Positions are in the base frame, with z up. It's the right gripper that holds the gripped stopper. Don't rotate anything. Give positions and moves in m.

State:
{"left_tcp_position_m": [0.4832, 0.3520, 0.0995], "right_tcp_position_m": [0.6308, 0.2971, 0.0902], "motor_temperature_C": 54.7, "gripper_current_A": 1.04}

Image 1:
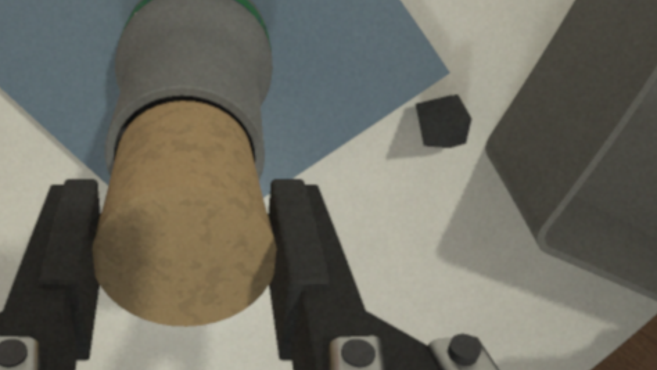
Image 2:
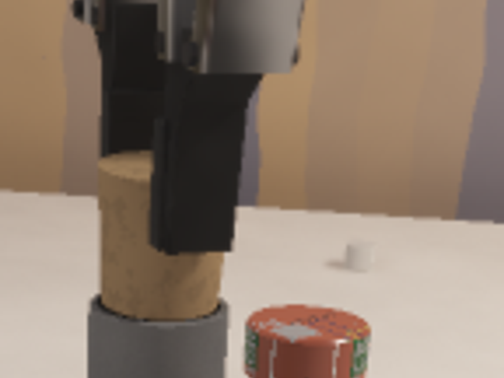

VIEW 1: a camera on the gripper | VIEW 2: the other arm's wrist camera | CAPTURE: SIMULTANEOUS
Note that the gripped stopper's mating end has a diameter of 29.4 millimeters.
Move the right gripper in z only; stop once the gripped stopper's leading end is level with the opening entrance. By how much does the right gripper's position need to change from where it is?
[0.0000, 0.0000, -0.0009]
